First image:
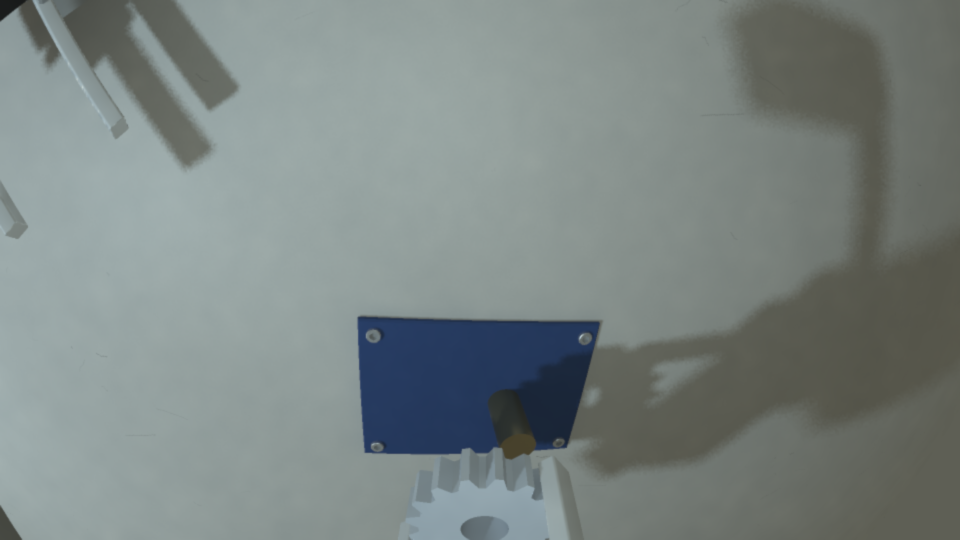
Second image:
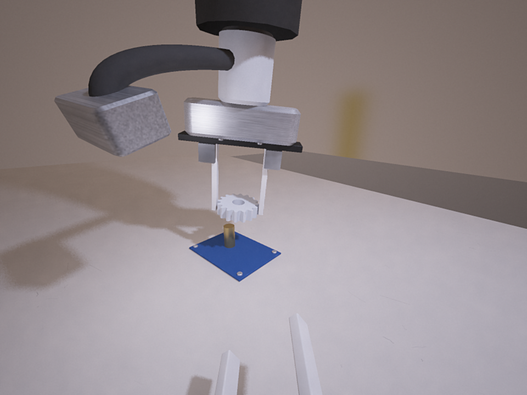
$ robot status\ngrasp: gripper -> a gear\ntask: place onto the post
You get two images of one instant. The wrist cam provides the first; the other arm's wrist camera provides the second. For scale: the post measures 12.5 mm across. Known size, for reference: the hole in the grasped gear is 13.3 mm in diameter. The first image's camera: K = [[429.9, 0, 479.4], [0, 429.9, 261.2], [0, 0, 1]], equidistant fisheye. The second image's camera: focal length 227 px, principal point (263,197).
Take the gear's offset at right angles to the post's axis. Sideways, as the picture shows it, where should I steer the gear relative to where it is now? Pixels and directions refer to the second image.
Further left

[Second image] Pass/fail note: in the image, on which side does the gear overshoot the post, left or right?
Right

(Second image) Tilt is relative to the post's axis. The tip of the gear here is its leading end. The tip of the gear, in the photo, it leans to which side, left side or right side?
left

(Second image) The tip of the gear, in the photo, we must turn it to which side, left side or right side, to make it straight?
right

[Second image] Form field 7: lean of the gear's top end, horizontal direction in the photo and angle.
Right, 4°

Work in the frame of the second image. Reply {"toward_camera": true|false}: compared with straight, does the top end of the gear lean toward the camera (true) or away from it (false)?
{"toward_camera": true}

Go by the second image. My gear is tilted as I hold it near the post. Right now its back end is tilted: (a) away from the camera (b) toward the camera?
b

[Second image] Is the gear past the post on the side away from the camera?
No
